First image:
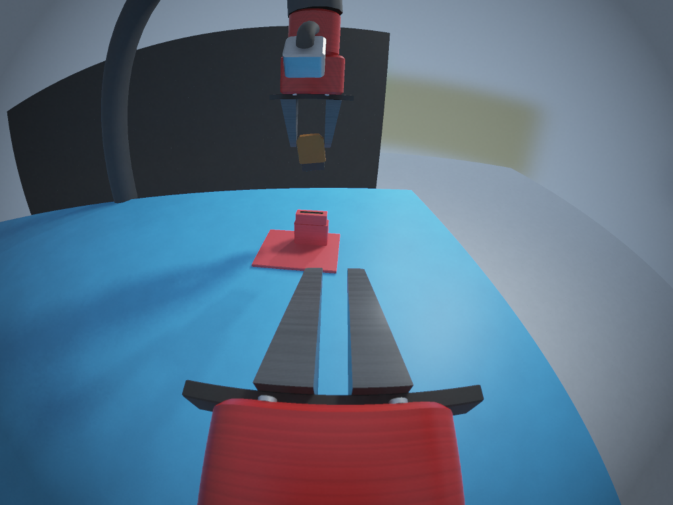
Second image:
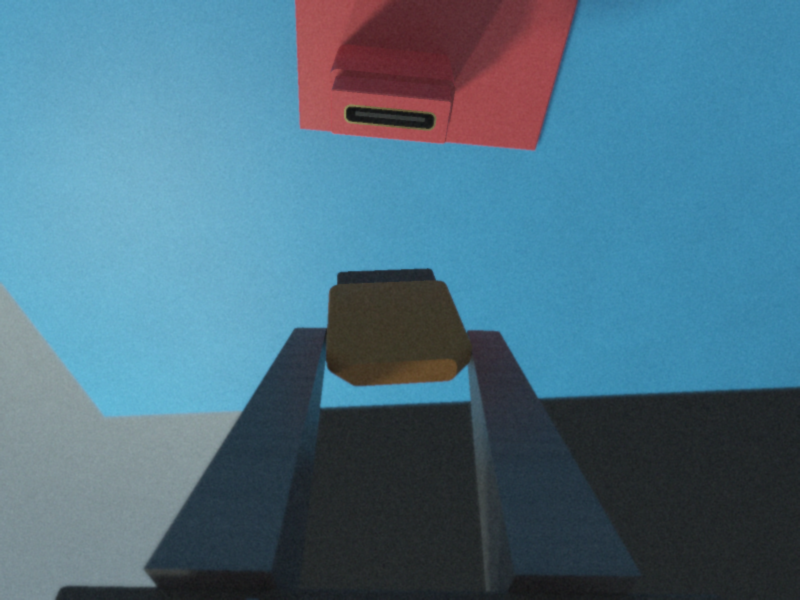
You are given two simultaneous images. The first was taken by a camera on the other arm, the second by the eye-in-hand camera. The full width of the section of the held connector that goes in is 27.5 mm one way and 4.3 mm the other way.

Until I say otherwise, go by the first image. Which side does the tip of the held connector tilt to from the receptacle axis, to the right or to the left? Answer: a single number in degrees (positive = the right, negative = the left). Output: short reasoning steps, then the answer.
Tip at (313, 169)
30 mm back along its center line: (310, 148)
If it were straight, that would be at (314, 146)
The difference has a component of 3.0 px to the left
At about 0.85 px/mm, that's 3.0 / 0.85 = 3.5 mm
Its tail end leans asin(3.5 / 30) = 7° that way, so its tip points to the right
=> 7
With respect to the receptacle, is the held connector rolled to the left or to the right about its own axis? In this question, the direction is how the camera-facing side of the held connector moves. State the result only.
right
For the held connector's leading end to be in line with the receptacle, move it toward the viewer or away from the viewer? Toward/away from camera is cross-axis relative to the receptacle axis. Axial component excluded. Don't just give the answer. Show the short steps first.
The first image: tip at (313, 169), receptacle at (311, 212)
The second image: tip at (385, 276), receptacle at (390, 117)
Let g be the gap along the axis, d the offset away from the first image's camera, and s the offset to the right in the first image
s ≈ 1.9 mm
In the first image it looks 52.8 mm out along the axis: 0.9 g + 0.43 d = 52.8
In the second image it looks 42.8 mm out along the axis: 0.37 g + 0.92 d + 0.1 s = 42.8
Solving: g = 45.2 mm, d = 28.1 mm
=> toward
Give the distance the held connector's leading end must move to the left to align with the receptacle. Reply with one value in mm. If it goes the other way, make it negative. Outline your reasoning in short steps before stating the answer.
Tip at (313, 169), receptacle at (311, 212)
Gap along the axis ≈ 45.2 mm
Pushed straight in, it lands at (313, 203)
Its miss has a component of 1.5 px to the right
Scale that way ≈ 0.8 px/mm
Offset = 1.5 / 0.8 = 1.9 mm
=> 1.9
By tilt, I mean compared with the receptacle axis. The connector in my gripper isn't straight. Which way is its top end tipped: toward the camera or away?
Toward the camera.
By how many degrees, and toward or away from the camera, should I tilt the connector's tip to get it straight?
14 degrees, toward the camera.
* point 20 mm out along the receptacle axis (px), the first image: (311, 197)
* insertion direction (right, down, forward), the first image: [-0.05, 0.83, 0.55]
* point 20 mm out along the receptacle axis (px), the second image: (388, 145)
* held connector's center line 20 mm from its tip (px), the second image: (391, 309)
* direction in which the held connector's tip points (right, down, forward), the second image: [-0.10, -0.46, 0.88]
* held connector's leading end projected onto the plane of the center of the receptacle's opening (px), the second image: (389, 195)
